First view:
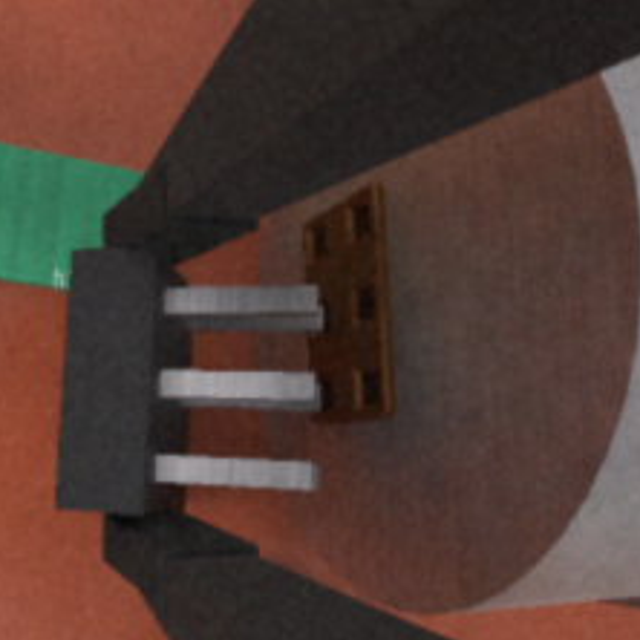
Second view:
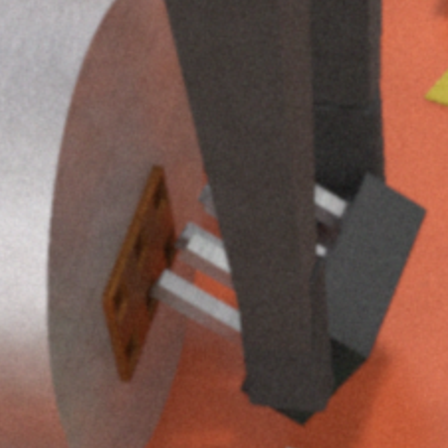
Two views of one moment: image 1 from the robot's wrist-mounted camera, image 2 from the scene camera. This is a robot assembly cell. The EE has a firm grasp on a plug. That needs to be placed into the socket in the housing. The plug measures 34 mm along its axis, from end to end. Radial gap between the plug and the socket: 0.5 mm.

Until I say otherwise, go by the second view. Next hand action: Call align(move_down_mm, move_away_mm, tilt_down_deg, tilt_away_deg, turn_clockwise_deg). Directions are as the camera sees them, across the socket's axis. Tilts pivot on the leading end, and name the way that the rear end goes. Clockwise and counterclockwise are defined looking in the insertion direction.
align(10.6, -7.0, -26, -22, 1)
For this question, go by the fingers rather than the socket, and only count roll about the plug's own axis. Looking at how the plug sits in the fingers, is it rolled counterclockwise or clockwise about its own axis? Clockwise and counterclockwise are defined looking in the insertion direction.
Counterclockwise
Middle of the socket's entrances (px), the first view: [339, 311]
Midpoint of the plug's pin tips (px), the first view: [318, 393]
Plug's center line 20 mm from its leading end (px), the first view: [182, 390]
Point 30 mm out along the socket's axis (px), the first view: [148, 305]
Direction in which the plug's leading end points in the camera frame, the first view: [0.96, 0.02, -0.29]
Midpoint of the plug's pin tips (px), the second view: [195, 216]
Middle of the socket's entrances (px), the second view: [146, 273]
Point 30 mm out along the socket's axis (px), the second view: [321, 290]
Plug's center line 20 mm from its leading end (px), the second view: [296, 275]
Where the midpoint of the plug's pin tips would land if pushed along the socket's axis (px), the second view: [164, 212]
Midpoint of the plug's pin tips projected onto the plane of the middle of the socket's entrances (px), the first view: [352, 393]
